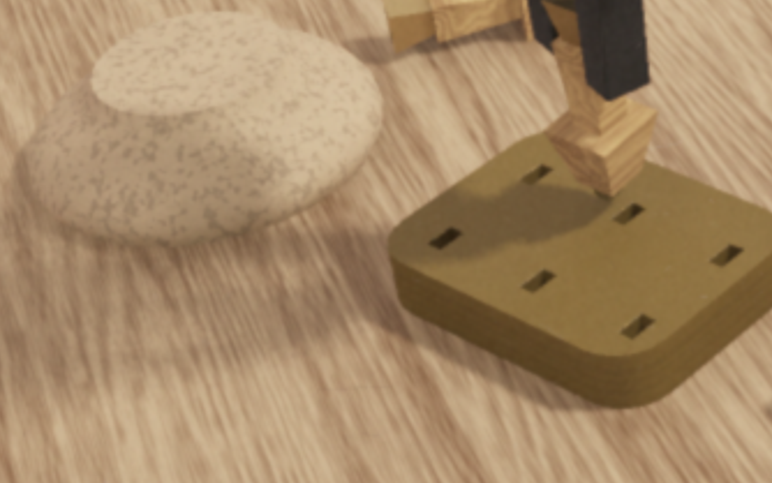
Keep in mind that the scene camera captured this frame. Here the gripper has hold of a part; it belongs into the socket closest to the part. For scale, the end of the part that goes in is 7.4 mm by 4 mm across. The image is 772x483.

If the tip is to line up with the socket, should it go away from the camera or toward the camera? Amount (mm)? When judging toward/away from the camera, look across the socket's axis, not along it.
Toward, 3.8 mm
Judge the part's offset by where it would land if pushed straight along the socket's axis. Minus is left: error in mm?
-3.1 mm
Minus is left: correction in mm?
3.1 mm
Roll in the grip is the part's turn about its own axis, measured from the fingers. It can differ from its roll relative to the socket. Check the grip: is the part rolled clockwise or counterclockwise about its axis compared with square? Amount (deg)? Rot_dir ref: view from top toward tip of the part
Hard to tell from this view: somewhere between 4 deg counterclockwise and 33 deg counterclockwise. I'd look again from closer, or from another side.
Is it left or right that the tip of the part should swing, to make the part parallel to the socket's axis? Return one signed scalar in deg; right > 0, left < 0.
0
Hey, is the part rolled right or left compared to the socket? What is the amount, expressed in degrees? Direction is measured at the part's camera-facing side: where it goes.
Unclear from this view: probably between 14 deg left and 16 deg right. A closer look or another angle would help.
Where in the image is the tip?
(612, 194)
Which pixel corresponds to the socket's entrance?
(628, 213)
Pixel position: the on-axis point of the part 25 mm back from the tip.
(599, 109)
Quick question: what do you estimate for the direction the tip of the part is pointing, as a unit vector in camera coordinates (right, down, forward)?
[0.07, 0.79, 0.61]
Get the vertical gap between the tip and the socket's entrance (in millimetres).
3.2 mm
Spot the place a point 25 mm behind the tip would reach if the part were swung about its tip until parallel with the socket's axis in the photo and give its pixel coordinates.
(599, 104)
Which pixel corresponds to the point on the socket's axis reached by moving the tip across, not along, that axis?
(626, 202)
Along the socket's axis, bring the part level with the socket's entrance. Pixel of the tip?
(613, 205)
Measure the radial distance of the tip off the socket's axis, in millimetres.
4.9 mm
